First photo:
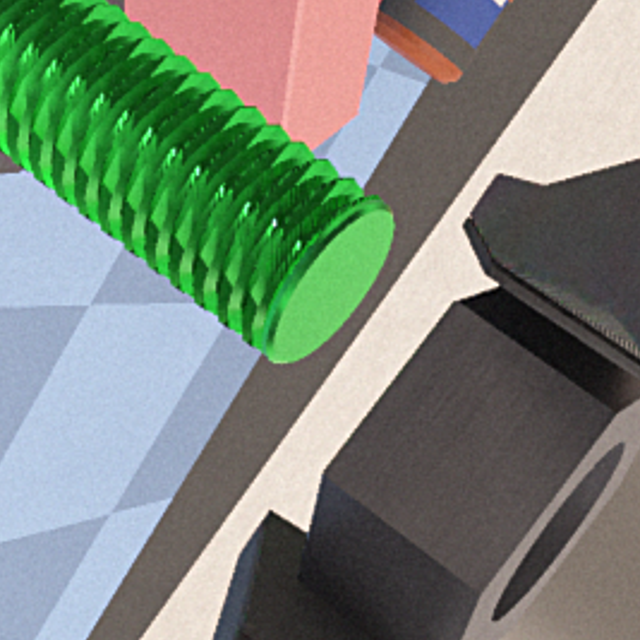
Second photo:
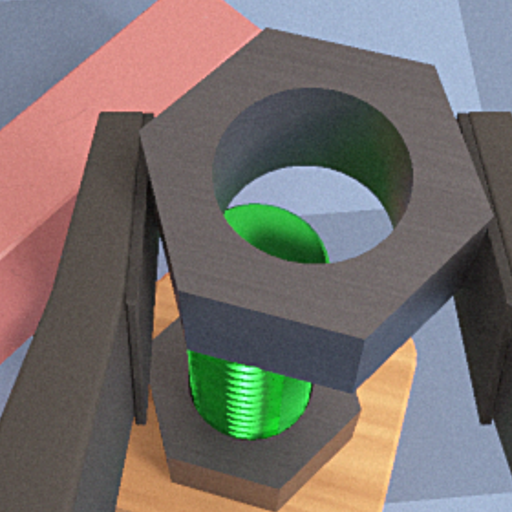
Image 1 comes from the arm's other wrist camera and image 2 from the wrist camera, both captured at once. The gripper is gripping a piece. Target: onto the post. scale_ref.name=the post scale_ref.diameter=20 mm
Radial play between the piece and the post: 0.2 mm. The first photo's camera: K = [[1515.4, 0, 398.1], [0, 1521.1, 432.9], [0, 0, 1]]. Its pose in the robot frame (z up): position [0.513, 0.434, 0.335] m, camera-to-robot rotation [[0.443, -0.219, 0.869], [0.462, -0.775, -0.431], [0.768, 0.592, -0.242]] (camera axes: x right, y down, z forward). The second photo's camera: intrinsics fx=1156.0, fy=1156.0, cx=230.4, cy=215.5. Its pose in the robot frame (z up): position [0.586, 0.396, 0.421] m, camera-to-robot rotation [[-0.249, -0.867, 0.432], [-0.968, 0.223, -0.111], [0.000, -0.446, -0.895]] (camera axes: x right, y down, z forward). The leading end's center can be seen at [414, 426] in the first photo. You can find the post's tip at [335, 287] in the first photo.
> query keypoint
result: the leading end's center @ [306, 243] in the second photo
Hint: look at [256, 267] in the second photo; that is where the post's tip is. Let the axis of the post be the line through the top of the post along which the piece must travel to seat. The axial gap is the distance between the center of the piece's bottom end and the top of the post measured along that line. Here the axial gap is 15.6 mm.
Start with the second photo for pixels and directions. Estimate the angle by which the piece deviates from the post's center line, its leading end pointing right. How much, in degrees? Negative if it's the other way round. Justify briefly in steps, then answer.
Leading end at [306, 243]
10 mm back along its center line: [309, 204]
If it were straight, that would be at [311, 204]
The difference has a component of 2.0 px left
At about 9.4 px/mm, that's 2.0 / 9.4 = 0.2 mm
Its tail end leans asin(0.2 / 10) = 1° that way, so its leading end points right
=> 1
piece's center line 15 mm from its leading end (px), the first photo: [541, 519]
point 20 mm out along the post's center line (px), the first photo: [493, 407]
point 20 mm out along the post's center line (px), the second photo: [259, 195]
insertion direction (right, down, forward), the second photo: [0.00, 0.45, 0.89]
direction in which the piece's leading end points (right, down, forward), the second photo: [0.02, 0.45, 0.89]
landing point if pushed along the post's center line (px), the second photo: [298, 296]
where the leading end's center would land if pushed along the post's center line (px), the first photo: [290, 330]
